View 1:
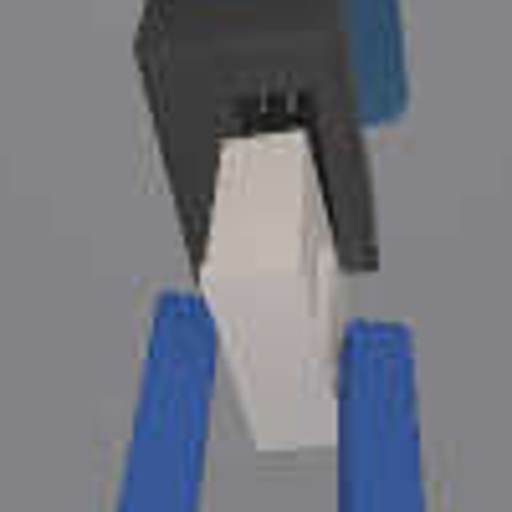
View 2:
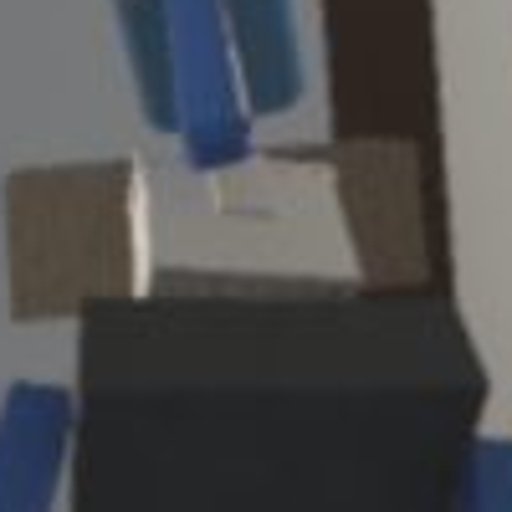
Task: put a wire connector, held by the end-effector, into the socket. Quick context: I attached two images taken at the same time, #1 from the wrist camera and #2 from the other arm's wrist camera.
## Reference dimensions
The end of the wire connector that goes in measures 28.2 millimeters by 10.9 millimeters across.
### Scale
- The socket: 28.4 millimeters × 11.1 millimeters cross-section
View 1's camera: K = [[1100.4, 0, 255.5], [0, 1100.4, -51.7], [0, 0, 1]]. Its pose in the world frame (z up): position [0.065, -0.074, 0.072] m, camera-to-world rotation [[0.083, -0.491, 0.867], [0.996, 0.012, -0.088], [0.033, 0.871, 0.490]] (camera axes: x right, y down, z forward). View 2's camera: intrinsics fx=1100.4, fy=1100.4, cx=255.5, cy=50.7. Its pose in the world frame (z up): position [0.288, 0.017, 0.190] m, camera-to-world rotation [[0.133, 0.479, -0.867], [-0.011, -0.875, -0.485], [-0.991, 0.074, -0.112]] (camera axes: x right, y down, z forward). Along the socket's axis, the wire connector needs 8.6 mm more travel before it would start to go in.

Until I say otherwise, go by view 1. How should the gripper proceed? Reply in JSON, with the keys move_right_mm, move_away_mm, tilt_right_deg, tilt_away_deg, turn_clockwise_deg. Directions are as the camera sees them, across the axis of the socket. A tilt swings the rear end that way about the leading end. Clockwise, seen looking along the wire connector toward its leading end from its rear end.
{"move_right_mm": 0.0, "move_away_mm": 0.0, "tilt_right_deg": 0, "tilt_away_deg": 1, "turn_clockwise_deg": 3}

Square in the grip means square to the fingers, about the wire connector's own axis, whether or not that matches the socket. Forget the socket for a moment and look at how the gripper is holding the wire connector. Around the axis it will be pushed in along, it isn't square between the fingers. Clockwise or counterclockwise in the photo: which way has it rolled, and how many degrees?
counterclockwise, 20 degrees

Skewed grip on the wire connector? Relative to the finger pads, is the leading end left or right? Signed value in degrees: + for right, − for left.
0
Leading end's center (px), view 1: (286, 215)
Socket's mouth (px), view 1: (288, 173)
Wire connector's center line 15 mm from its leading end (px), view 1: (281, 298)
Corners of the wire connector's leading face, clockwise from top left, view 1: (223, 139), (304, 128), (344, 284), (269, 293)
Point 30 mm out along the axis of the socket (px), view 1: (279, 340)
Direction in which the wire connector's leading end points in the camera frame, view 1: [0.07, -0.48, 0.87]
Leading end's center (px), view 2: (250, 304)
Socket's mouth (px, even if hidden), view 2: (258, 351)
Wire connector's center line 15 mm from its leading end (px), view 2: (237, 231)
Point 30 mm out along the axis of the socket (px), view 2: (231, 204)
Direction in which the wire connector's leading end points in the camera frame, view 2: [0.12, 0.50, -0.86]
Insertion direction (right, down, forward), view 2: [0.13, 0.50, -0.86]
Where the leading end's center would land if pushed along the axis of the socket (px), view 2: (258, 351)
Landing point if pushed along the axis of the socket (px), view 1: (288, 173)
